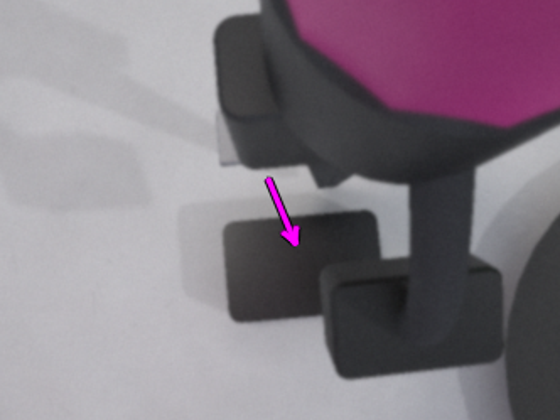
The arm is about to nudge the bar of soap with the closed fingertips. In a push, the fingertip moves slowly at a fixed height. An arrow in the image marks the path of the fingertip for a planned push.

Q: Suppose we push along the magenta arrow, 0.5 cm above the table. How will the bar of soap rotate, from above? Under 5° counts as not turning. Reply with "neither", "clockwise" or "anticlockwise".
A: neither
